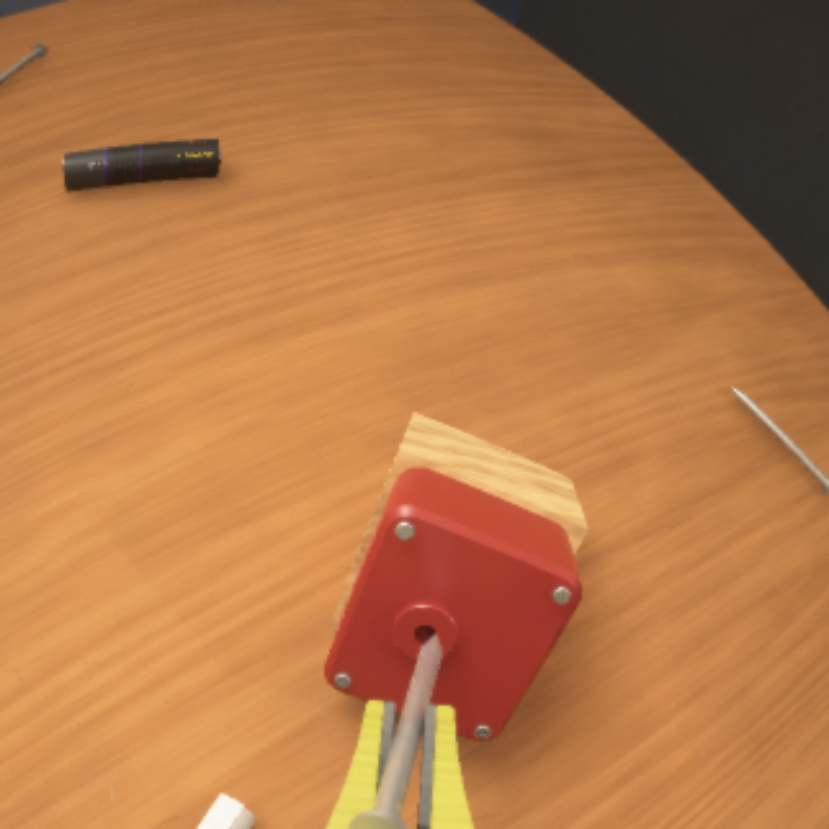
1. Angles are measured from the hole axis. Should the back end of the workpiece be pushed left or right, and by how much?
Right, 5°
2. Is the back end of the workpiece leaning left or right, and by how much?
Left, 5°
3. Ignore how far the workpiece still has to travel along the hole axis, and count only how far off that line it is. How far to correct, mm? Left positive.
2.5 mm
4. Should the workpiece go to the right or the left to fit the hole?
It should go to the left.
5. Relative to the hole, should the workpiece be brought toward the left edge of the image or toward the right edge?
It should be brought toward the left edge.
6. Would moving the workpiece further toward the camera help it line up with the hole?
No
